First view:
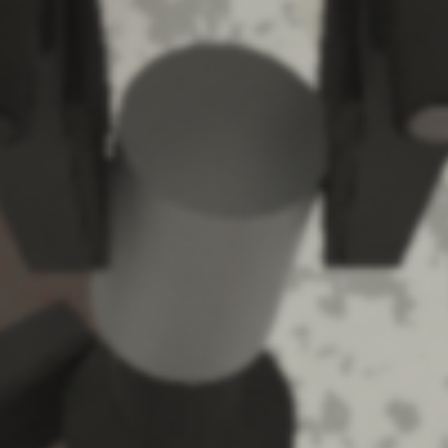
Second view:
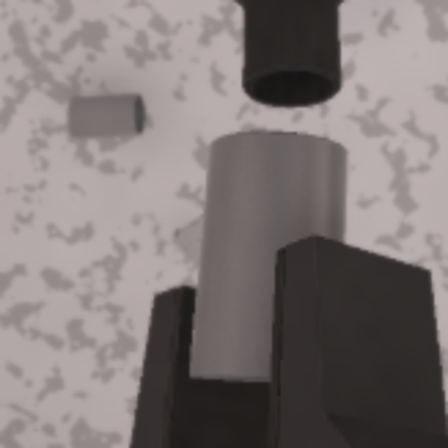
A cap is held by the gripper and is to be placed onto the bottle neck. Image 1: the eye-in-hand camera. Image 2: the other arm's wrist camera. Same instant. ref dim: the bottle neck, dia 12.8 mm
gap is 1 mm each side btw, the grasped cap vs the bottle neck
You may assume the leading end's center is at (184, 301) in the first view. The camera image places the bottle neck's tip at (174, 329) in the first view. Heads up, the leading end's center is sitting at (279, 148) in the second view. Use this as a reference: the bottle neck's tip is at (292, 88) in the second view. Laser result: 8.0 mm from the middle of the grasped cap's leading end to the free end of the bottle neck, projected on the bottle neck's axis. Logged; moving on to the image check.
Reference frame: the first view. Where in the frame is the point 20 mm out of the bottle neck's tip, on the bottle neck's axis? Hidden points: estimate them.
(167, 220)
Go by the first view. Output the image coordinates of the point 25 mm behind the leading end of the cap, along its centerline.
(222, 142)
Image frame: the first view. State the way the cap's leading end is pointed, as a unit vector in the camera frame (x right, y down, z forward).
[-0.19, 0.50, 0.85]
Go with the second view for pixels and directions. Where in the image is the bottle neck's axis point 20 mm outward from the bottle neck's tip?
(295, 242)
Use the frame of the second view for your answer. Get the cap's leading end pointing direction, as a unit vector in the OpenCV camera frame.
[0.04, -0.93, 0.38]
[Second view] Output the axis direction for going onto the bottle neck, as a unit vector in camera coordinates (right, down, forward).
[-0.04, -0.87, 0.49]
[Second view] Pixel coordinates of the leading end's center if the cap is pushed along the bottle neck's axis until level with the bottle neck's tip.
(278, 89)
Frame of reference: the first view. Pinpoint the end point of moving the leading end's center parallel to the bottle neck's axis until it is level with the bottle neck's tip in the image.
(187, 341)
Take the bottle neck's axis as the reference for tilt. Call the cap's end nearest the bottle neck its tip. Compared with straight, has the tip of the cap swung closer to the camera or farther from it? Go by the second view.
closer
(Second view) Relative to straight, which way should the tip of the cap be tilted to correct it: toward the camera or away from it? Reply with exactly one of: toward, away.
away
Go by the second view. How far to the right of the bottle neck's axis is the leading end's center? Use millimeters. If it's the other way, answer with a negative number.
-1.8
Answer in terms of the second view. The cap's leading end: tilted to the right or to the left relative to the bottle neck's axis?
Right
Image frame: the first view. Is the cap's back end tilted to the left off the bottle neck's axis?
No
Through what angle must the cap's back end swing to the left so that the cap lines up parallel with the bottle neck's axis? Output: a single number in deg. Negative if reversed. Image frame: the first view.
+8
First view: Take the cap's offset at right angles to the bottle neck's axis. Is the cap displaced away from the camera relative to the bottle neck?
No
